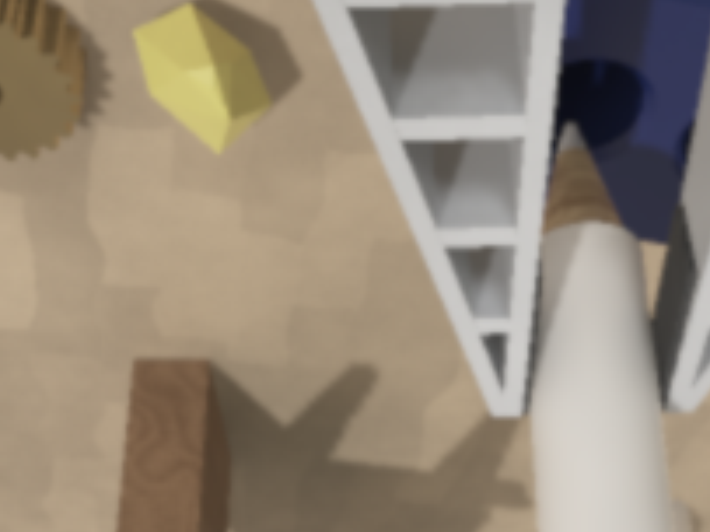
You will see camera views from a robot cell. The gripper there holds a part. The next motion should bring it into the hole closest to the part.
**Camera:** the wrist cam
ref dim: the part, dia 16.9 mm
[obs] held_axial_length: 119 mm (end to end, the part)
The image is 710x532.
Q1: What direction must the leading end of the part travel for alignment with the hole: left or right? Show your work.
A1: Leading end at (570, 127), hole at (585, 114)
Gap along the axis ≈ 1.4 mm
Pushed straight in, it lands at (569, 120)
Its miss has a component of 16.2 px left
Scale that way ≈ 6.87 px/mm
Offset = 16.2 / 6.87 = 2.4 mm
Answer: Right

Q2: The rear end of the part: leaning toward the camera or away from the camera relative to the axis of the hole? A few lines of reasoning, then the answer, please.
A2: If it were straight, the part would be seen about 45° from end-on
It's seen about 47° from end-on
Its rear end leans 47 - 45 = 2° away from the camera, so its leading end points toward the camera
Answer: Away

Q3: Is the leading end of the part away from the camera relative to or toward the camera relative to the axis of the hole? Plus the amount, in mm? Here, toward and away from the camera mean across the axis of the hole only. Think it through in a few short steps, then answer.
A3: Leading end at (570, 127), hole at (585, 114)
Gap along the axis ≈ 1.4 mm
Pushed straight in, it lands at (569, 120)
Its miss has a component of 3.1 px away from the camera
Scale that way ≈ 5.07 px/mm
Offset = 3.1 / 5.07 = 0.6 mm
Answer: 0.6 mm away

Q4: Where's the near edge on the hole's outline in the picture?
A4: (580, 68)

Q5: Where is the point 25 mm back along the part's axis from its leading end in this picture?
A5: (582, 265)

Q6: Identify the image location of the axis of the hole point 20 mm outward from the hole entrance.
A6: (597, 220)

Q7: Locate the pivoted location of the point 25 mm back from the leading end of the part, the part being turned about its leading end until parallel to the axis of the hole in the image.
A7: (584, 261)
